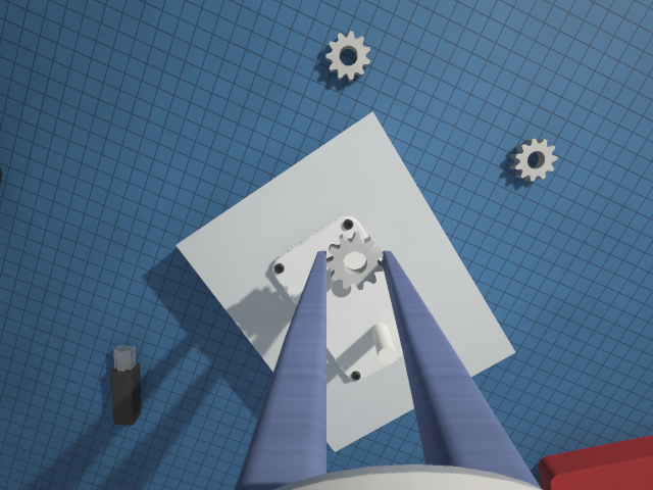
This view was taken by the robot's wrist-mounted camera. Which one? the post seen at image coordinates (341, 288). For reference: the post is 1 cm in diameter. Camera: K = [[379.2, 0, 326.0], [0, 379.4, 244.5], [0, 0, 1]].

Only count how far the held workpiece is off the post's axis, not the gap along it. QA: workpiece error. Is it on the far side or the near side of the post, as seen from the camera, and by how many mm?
Near side, 17.0 mm
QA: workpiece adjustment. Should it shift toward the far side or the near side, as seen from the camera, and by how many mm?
Far side, 17.0 mm
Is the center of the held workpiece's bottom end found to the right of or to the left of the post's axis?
Right
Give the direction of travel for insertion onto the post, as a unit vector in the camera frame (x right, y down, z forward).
[0.00, -0.23, 0.97]
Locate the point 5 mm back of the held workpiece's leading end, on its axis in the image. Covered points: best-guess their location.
x=354, y=261
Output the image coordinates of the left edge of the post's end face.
x=331, y=289
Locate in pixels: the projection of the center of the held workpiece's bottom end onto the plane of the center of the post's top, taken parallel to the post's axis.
x=353, y=252
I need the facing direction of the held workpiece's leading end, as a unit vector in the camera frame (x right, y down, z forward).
[0.04, -0.27, 0.96]
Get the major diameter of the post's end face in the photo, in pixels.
20 px
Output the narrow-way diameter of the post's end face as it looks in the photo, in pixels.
19 px
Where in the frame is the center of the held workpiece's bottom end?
x=354, y=258
